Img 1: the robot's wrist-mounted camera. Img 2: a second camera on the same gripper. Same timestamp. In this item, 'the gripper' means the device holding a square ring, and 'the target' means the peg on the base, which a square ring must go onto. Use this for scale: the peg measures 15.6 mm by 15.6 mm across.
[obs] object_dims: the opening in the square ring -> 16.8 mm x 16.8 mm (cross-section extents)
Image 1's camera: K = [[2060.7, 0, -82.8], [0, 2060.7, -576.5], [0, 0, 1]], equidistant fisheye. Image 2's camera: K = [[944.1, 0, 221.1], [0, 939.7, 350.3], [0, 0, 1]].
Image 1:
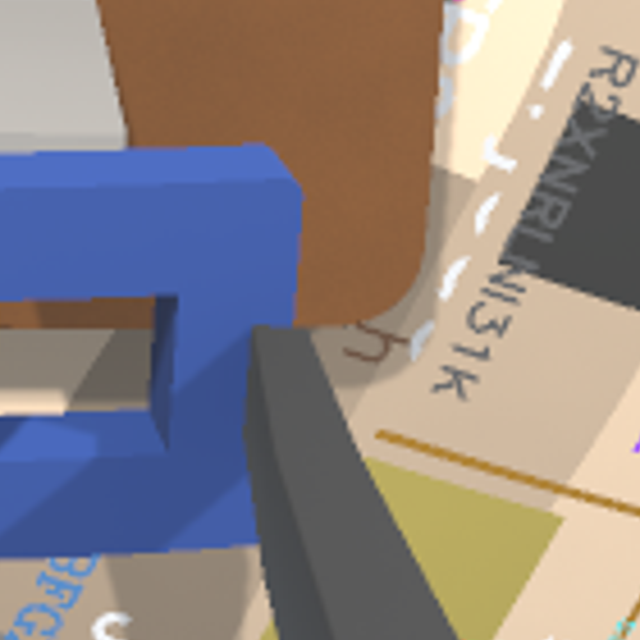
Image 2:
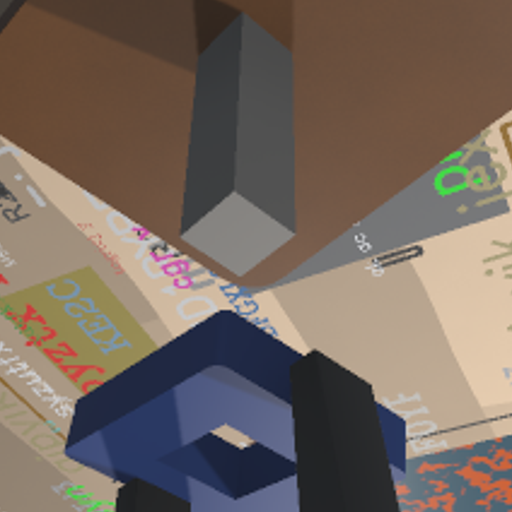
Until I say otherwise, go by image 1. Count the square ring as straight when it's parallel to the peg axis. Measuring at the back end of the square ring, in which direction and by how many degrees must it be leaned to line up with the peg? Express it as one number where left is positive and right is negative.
+6°
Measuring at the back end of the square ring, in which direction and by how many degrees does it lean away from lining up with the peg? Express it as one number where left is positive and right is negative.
-6°
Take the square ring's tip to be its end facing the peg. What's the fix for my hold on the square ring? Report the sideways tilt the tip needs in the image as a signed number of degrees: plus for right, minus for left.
6°
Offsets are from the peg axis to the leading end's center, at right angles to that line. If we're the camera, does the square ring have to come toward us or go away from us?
away from us
